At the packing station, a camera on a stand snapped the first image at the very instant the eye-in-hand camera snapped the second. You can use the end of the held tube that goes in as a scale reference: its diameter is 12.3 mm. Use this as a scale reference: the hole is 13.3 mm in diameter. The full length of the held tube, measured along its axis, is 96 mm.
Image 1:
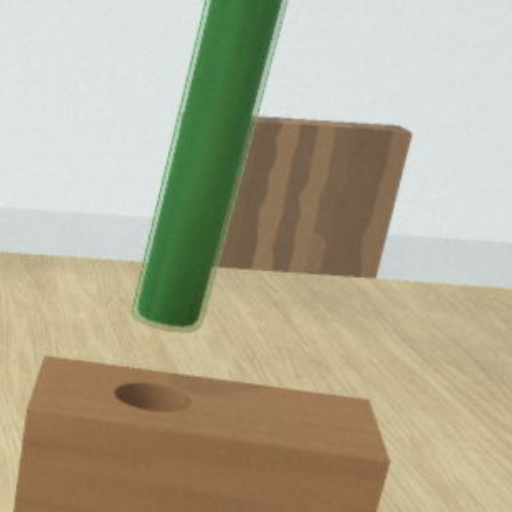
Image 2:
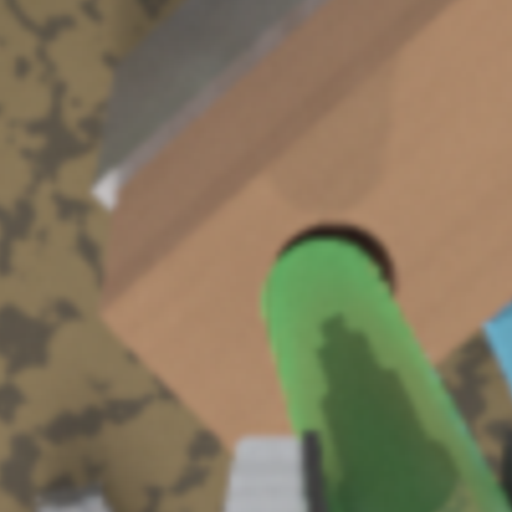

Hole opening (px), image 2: (333, 283)
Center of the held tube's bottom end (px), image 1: (165, 321)
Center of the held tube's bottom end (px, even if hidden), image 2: (322, 299)
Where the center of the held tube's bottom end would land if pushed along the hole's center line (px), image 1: (153, 391)
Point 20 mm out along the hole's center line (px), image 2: (347, 343)
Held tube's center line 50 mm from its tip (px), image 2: (384, 451)
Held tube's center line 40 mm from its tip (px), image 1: (225, 82)
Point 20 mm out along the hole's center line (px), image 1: (172, 286)
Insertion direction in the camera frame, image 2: [-0.03, -0.32, 0.95]
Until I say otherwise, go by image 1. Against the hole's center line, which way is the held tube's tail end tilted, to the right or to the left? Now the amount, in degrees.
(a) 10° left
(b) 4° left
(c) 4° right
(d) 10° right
c
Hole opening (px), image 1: (152, 397)
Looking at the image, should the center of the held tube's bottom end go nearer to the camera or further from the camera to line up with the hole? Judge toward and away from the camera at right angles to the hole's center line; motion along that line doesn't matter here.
Nearer
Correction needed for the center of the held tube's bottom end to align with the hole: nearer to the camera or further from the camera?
Nearer
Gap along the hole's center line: 12.9 mm
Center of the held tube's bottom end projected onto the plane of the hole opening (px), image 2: (315, 263)
